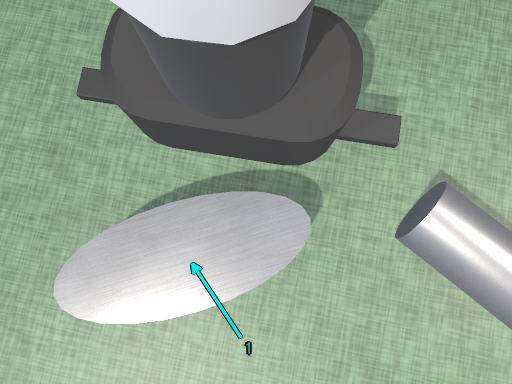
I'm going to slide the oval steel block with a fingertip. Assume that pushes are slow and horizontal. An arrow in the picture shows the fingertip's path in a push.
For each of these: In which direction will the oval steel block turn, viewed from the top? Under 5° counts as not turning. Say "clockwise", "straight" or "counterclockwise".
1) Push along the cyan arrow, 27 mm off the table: straight
